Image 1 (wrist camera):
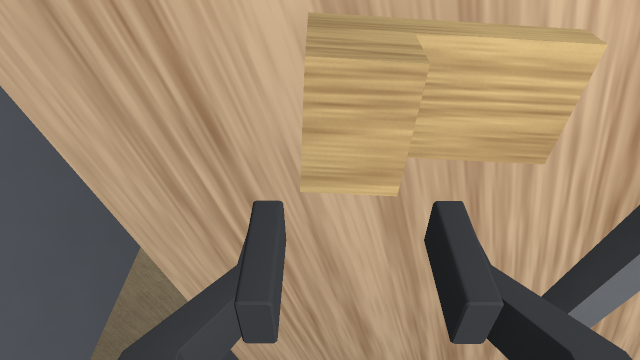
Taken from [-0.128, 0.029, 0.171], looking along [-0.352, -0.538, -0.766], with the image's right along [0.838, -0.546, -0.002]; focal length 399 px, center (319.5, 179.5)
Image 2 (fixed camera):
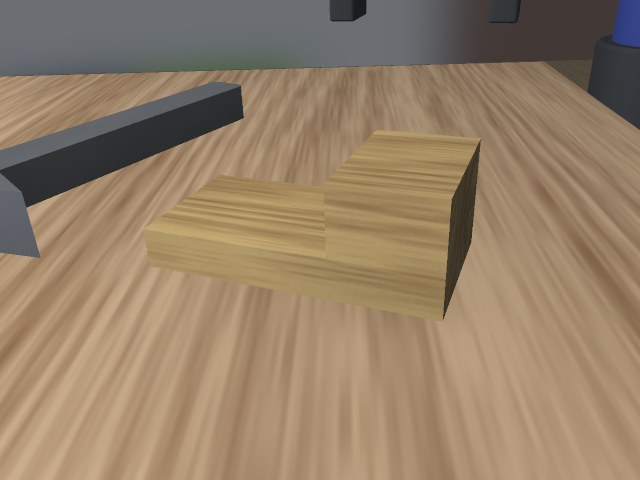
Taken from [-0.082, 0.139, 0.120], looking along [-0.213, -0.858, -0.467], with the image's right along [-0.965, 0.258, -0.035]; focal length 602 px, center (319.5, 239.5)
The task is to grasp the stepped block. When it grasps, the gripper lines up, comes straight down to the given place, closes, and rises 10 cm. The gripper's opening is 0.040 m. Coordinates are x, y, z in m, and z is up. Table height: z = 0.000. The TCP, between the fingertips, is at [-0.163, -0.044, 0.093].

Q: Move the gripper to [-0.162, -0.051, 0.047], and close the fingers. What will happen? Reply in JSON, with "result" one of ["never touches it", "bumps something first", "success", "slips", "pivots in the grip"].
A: {"result": "never touches it"}
